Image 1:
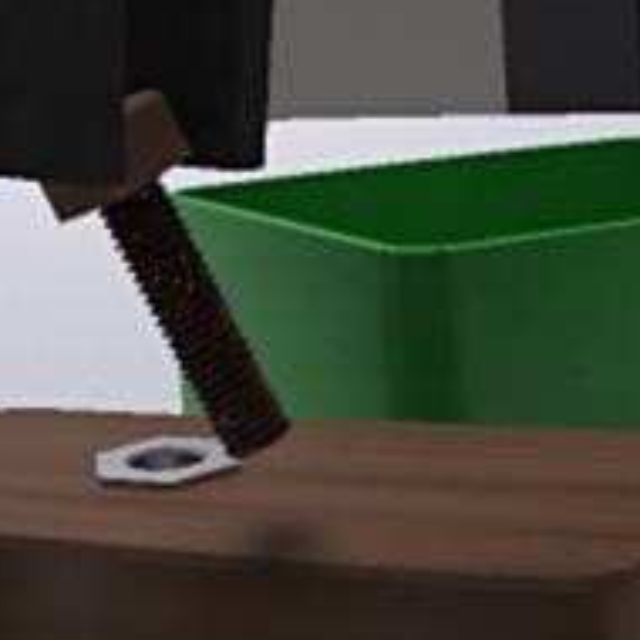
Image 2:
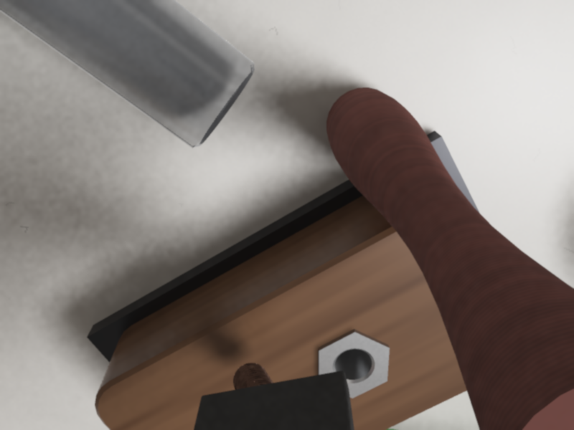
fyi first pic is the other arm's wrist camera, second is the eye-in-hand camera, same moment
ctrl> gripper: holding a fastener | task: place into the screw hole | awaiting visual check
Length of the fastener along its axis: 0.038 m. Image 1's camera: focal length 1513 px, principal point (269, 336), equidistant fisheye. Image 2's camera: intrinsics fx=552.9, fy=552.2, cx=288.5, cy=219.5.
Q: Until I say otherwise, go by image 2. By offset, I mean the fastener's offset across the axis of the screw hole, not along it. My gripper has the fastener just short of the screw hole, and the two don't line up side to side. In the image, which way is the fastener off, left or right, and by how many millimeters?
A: Left, 24 mm
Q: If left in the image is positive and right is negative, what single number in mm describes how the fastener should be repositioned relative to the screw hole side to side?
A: -24 mm
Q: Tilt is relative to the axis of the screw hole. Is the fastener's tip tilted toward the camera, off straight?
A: No.
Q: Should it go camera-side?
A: No.
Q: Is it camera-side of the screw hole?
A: Yes.
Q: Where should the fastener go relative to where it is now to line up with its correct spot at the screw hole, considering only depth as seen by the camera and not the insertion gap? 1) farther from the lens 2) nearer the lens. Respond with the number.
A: 1
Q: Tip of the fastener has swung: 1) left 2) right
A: 1
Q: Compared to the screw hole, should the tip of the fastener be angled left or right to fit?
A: Right.
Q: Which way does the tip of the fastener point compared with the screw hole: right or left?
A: Left
